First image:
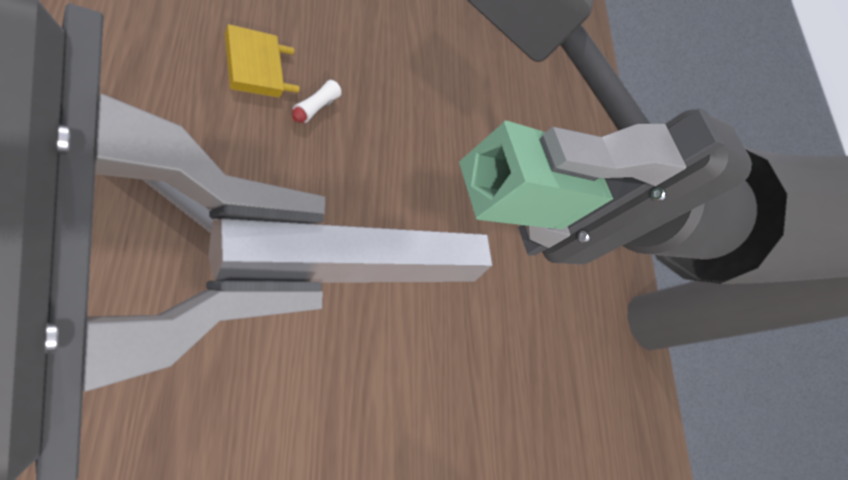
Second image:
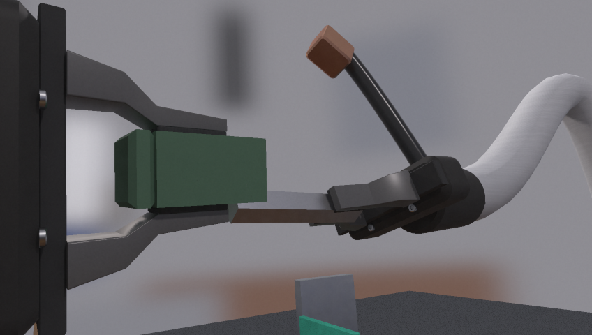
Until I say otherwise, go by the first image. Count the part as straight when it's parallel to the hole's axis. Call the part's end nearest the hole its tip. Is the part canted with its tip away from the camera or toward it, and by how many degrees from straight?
Tip toward the camera, 4°
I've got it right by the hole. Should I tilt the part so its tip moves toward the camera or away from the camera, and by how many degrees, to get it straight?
Tip away from the camera, 4°
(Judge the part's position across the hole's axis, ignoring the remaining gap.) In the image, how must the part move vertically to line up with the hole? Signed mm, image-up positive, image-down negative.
+27 mm
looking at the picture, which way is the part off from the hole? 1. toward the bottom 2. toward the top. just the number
1
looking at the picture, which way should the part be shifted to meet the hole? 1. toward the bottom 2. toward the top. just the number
2
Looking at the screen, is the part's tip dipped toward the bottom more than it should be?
No
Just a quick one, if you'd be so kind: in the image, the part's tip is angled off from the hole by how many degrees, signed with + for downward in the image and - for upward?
-2°
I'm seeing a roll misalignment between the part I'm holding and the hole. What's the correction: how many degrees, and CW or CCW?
10° CCW
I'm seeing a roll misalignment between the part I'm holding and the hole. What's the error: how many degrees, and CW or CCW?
10° CW
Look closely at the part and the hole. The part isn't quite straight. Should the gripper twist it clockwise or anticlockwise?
anticlockwise
